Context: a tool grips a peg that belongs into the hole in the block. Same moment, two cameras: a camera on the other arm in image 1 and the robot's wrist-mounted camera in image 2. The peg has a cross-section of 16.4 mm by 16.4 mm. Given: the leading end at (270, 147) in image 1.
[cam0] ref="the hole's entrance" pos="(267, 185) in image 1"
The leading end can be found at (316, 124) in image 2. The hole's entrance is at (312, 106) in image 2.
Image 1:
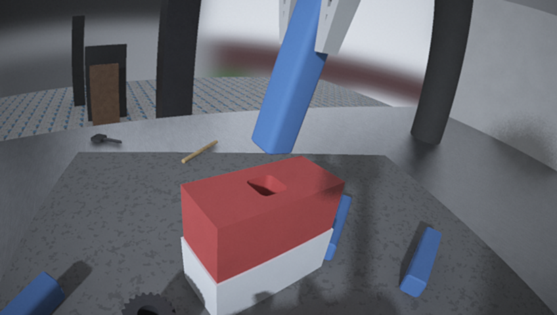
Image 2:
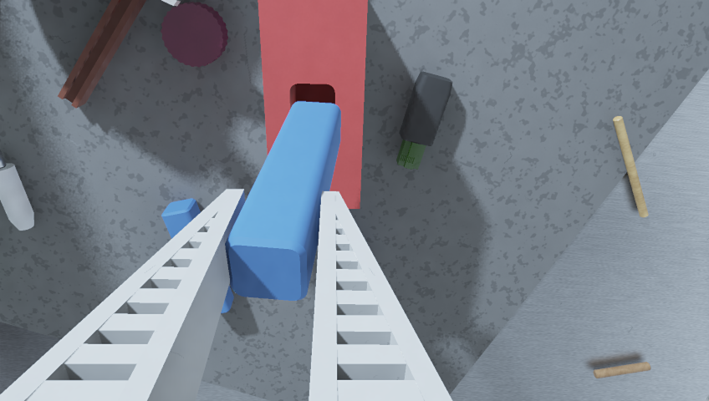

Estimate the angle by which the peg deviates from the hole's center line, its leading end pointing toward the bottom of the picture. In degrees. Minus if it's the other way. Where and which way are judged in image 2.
-7.4
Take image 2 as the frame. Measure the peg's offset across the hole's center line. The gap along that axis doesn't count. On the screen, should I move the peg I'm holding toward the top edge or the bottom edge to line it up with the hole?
top
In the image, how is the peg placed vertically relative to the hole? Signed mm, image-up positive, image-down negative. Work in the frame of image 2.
-0.8 mm
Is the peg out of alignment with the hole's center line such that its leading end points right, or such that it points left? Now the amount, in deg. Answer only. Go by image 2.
Right, 6.5 degrees
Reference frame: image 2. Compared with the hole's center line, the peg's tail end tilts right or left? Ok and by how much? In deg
Left, 6.5 degrees
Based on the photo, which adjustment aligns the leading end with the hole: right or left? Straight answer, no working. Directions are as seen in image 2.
Left
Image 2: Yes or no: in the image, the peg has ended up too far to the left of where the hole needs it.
No
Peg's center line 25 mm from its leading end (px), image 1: (287, 98)
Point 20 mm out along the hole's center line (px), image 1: (272, 149)
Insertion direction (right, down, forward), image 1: [-0.15, 0.89, 0.44]
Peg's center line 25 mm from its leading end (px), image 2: (304, 160)
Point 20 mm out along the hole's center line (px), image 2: (310, 122)
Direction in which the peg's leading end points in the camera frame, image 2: [0.07, -0.55, 0.83]
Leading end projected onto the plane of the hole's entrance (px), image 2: (318, 108)
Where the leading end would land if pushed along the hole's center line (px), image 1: (265, 182)
